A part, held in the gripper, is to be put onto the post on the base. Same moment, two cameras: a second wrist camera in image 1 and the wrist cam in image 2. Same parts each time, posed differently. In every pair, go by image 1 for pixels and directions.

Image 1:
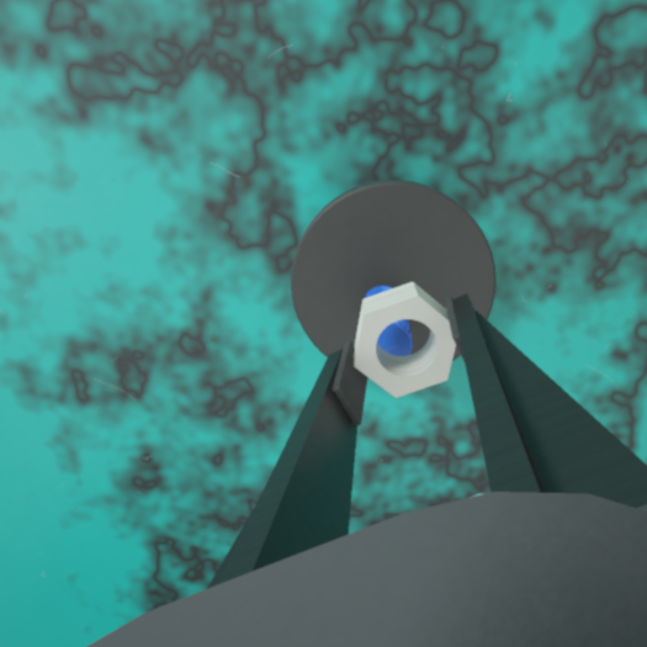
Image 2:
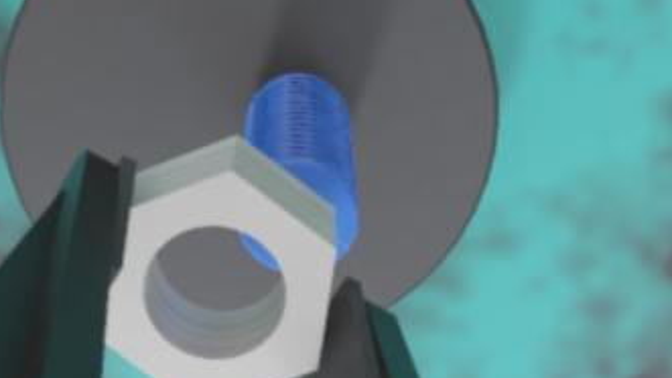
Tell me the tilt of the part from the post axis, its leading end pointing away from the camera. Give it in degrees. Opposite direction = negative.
0
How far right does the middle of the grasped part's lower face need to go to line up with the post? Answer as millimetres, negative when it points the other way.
-5.2
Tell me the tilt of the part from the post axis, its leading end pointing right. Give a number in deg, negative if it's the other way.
-1
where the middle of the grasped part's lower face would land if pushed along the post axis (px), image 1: [400, 321]
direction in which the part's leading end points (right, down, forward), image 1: [-0.09, -0.32, 0.94]

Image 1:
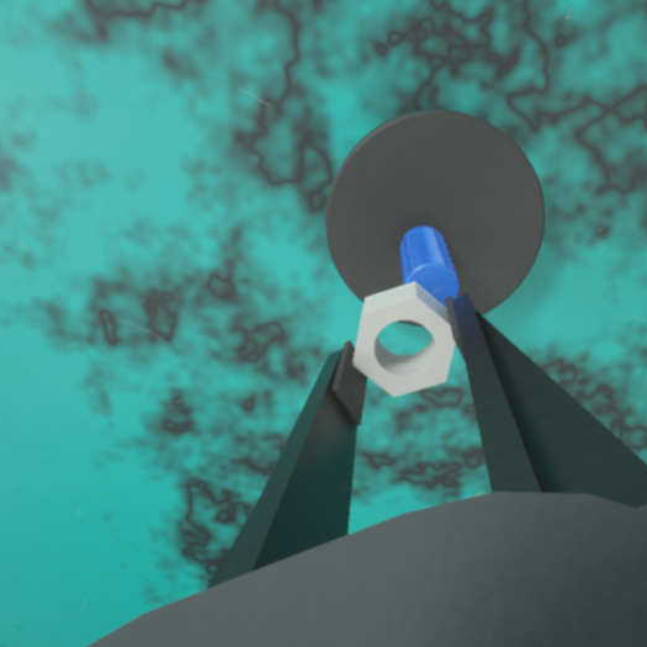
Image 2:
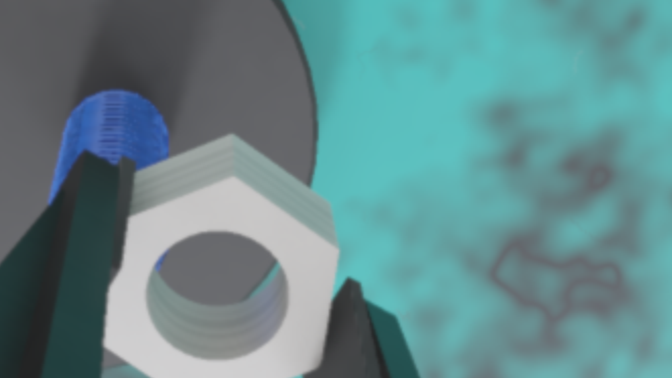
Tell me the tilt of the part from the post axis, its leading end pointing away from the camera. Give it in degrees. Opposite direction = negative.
4
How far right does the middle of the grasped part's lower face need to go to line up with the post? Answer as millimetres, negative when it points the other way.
9.4
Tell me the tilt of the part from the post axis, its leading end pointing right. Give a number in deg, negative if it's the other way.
2
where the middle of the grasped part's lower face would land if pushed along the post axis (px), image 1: [404, 325]
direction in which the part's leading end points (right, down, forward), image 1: [0.00, -0.35, 0.94]
